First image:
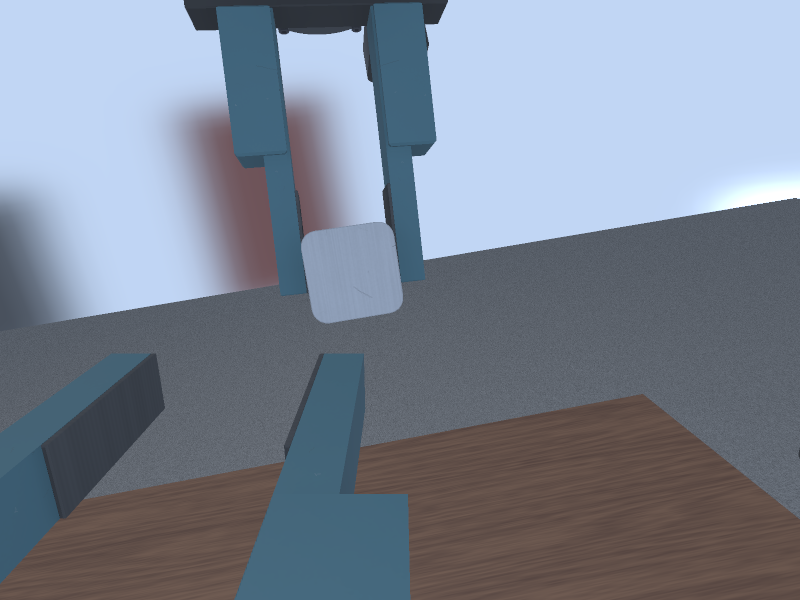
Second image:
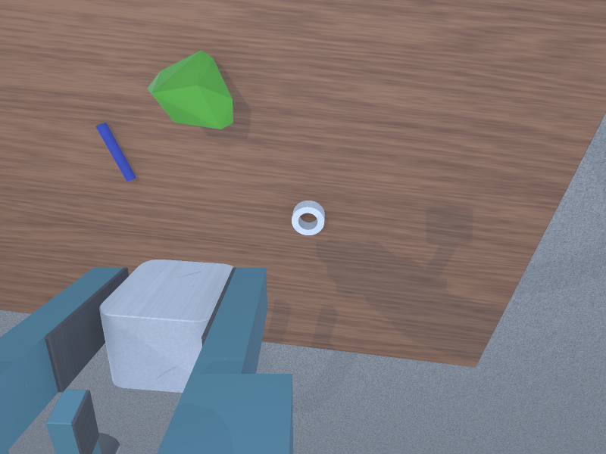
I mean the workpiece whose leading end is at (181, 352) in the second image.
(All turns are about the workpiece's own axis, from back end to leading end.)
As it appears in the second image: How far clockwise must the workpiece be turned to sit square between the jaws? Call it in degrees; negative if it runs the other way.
-3

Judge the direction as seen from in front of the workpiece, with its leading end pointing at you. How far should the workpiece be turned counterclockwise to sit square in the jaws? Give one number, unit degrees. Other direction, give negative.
-3

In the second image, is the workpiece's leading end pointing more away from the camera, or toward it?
away
